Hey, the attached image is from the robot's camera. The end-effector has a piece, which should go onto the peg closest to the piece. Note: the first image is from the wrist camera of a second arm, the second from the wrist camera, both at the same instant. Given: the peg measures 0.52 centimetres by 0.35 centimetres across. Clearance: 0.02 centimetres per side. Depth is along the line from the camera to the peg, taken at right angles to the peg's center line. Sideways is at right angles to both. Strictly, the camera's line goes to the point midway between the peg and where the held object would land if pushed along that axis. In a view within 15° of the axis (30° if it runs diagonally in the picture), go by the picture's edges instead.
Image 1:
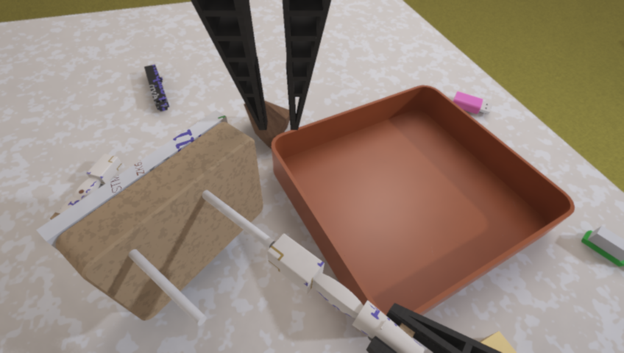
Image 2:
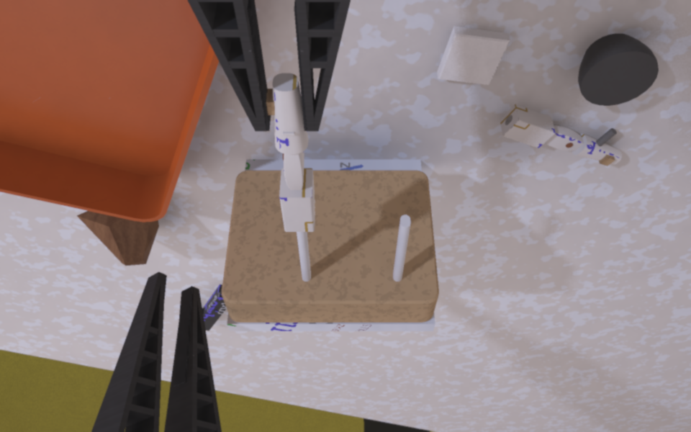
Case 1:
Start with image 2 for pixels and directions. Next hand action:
It's lined up and straight, so push it straight on.

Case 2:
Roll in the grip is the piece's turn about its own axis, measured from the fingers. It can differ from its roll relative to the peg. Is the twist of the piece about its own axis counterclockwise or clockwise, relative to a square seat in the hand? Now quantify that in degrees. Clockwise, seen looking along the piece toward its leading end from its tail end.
0 degrees
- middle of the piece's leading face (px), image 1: (275, 248)
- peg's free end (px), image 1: (272, 245)
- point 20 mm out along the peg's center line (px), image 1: (310, 275)
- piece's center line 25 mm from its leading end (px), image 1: (325, 286)
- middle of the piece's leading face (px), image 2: (300, 217)
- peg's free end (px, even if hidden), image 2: (300, 221)
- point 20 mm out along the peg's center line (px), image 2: (296, 186)
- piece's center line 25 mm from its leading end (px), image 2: (295, 173)
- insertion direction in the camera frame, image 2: [0.00, 0.56, 0.83]
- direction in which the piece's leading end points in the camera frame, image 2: [0.00, 0.56, 0.83]
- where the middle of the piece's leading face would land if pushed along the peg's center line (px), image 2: (300, 221)
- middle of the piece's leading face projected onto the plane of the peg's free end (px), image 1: (272, 245)
